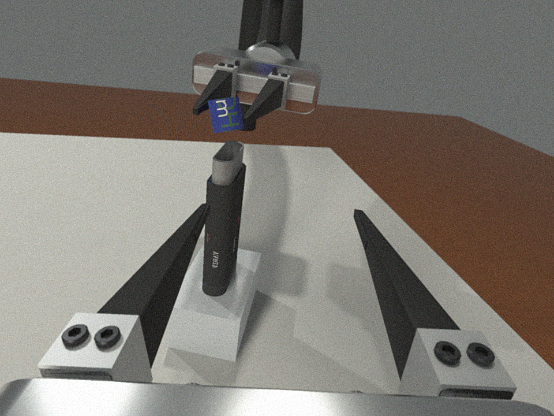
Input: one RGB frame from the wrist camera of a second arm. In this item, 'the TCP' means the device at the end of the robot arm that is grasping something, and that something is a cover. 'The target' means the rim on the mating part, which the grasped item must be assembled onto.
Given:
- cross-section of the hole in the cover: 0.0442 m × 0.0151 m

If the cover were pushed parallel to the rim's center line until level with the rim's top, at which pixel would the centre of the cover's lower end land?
(226, 147)
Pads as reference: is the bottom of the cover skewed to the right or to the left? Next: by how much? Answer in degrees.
17° right
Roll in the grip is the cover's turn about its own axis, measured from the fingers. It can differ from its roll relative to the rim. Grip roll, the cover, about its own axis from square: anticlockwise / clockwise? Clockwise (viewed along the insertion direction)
anticlockwise
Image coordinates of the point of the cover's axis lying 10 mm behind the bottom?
(225, 114)
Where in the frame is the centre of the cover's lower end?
(227, 129)
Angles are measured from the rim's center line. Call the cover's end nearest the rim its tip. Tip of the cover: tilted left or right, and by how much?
Right by 14°
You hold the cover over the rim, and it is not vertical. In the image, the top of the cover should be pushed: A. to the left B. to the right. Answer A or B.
B
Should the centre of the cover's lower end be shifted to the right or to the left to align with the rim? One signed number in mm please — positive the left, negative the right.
-2
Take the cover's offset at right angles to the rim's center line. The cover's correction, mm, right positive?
2 mm
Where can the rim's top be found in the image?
(229, 150)
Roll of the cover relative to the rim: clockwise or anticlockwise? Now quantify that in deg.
19° anticlockwise
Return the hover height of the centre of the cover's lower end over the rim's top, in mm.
13
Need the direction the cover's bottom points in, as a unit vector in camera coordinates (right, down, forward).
[0.14, 0.95, 0.29]
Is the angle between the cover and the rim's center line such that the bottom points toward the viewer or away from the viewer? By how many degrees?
15° toward
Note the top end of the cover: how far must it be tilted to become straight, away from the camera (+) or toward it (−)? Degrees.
-15°
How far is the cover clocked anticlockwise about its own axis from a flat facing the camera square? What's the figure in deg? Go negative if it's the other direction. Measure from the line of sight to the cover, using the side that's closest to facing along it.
+2
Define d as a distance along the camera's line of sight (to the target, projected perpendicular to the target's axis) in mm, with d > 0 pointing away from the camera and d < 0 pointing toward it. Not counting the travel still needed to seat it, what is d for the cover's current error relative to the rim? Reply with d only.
5
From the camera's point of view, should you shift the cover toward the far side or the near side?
The near side
